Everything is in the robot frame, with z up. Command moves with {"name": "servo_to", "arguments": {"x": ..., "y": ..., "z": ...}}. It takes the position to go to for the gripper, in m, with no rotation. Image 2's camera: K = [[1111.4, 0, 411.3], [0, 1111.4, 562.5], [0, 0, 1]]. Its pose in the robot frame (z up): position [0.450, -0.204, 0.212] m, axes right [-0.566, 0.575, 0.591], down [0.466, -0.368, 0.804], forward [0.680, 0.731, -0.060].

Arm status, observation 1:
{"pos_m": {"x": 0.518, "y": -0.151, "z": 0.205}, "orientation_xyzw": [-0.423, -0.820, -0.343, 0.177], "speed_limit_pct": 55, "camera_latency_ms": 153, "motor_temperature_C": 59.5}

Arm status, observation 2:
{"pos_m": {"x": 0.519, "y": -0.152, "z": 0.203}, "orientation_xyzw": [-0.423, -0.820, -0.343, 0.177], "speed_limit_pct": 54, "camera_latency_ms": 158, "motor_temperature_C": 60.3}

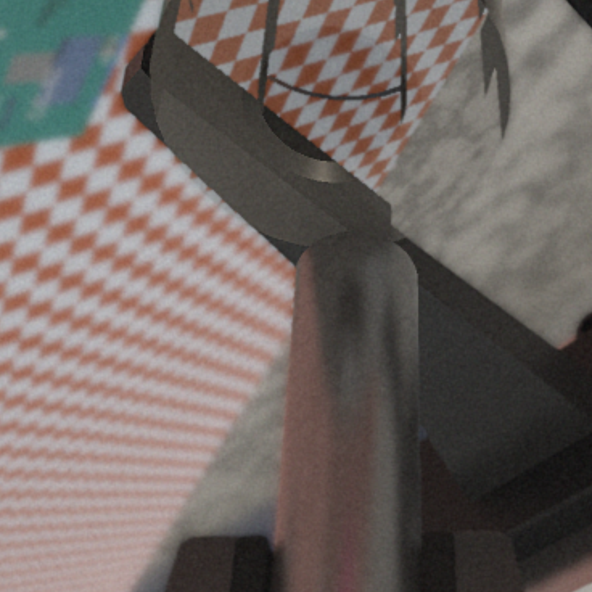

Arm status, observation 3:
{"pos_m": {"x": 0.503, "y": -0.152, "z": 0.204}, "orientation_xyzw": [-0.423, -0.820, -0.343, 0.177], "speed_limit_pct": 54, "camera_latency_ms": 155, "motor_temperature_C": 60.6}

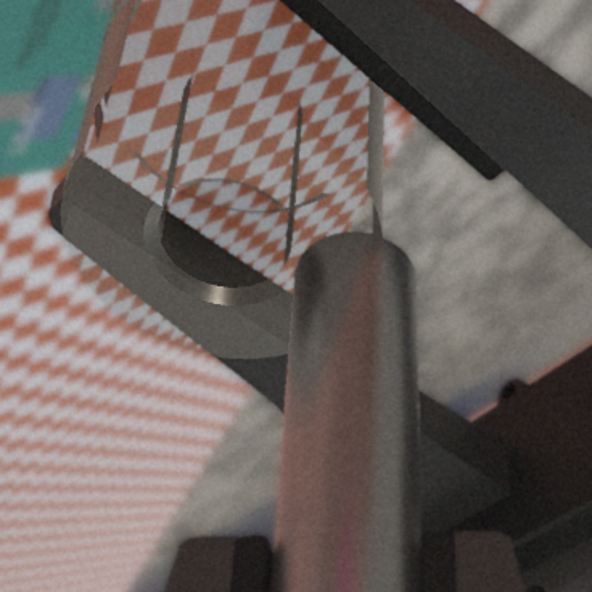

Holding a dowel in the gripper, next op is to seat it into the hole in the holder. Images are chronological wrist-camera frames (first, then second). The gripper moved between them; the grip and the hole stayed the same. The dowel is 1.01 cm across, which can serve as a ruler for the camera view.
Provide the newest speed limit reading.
54%
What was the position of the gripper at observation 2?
{"x": 0.519, "y": -0.152, "z": 0.203}
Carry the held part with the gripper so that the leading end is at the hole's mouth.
{"name": "servo_to", "arguments": {"x": 0.506, "y": -0.159, "z": 0.196}}
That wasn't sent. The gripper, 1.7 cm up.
{"name": "servo_to", "arguments": {"x": 0.503, "y": -0.152, "z": 0.221}}
